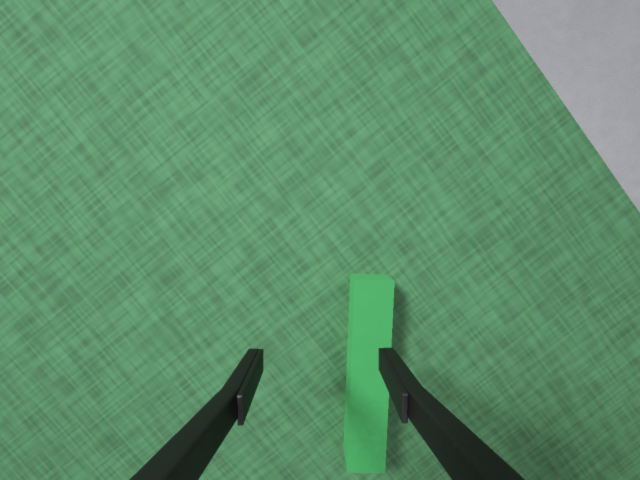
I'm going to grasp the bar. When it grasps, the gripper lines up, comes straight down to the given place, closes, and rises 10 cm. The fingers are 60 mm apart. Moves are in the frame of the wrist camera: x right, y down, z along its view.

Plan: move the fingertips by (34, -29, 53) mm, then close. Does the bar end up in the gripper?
Yes.
